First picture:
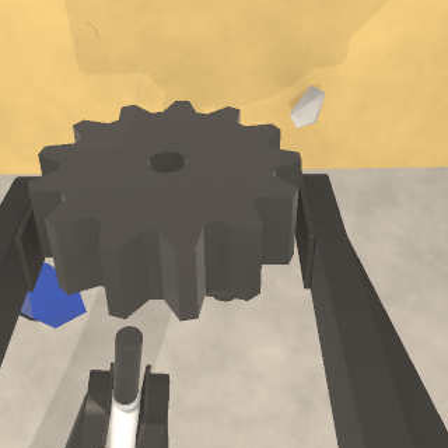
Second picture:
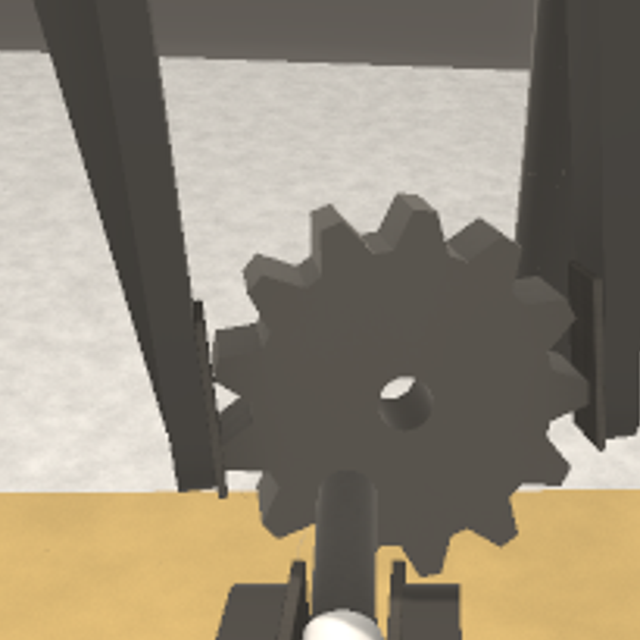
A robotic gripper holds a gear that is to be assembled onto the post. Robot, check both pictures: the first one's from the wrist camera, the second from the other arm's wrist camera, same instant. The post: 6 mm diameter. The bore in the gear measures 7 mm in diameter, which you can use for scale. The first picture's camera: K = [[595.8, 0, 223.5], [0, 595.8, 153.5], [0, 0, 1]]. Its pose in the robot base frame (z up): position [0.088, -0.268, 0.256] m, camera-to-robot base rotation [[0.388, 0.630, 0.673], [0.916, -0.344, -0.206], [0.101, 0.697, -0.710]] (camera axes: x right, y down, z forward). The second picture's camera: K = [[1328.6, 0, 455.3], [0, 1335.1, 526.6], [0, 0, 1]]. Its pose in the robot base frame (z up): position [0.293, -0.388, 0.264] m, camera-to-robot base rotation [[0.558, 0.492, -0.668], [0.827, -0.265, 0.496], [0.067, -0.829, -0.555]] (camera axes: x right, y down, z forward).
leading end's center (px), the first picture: (171, 225)
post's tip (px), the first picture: (129, 336)
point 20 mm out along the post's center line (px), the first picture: (132, 280)
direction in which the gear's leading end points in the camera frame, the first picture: [0.01, 0.85, 0.53]
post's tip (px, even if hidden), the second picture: (347, 491)
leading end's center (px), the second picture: (405, 404)
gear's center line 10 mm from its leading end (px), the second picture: (394, 383)
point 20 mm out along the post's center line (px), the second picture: (349, 406)
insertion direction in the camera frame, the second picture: [0.05, 0.52, -0.85]
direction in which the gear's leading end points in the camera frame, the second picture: [0.19, 0.37, -0.91]
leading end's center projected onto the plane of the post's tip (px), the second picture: (412, 533)
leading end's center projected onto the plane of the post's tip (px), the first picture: (160, 316)
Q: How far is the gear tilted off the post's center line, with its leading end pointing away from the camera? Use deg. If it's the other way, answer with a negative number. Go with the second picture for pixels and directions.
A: -10
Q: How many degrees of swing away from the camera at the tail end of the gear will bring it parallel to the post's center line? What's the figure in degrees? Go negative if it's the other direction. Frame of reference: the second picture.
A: -10
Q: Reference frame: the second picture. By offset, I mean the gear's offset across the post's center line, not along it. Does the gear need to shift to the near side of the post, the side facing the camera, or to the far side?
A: near
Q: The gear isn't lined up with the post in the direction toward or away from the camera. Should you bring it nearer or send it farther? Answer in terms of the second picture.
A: Nearer
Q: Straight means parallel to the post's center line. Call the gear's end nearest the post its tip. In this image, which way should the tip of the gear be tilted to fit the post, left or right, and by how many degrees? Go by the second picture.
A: Left, 7 degrees
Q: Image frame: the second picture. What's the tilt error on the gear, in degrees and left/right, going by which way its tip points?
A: 7° right
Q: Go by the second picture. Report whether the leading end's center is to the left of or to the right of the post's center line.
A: right
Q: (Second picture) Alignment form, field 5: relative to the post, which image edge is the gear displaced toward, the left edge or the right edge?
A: Right edge
